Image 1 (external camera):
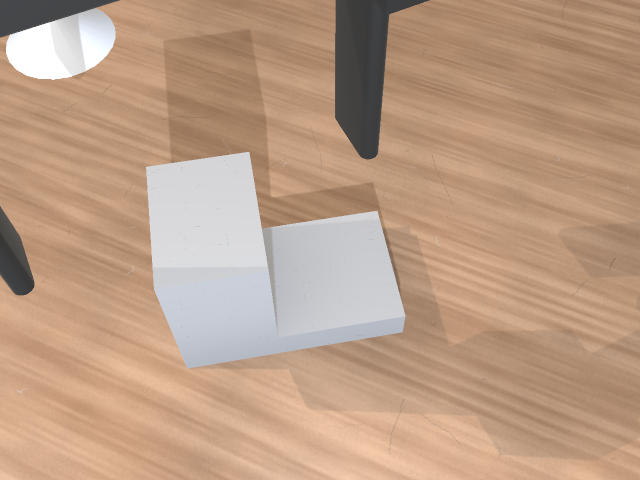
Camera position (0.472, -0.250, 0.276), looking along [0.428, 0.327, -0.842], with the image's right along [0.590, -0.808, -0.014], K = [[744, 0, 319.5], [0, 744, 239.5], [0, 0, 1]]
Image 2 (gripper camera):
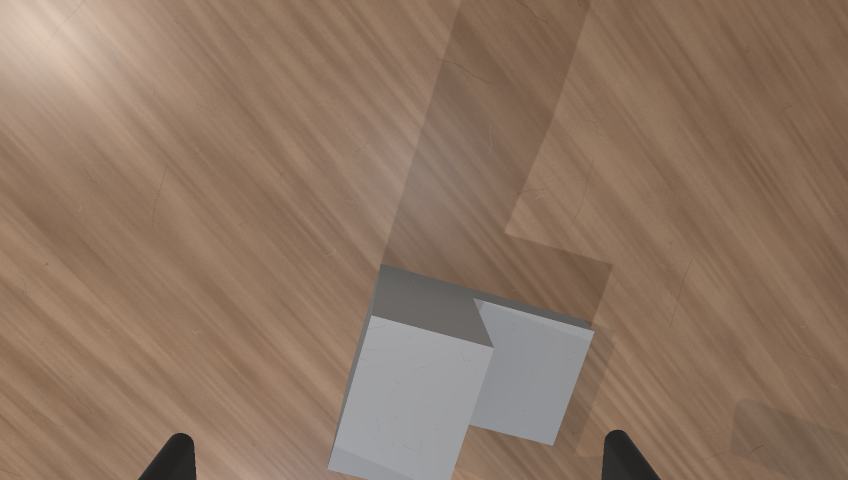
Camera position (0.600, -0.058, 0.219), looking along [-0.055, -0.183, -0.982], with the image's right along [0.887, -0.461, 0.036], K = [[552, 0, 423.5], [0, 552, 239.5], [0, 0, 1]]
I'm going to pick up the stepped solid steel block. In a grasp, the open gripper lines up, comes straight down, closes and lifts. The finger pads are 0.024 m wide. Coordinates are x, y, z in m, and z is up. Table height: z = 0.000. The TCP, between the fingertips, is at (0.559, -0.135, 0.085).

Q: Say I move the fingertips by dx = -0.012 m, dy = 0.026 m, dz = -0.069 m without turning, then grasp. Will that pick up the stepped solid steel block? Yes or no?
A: Yes
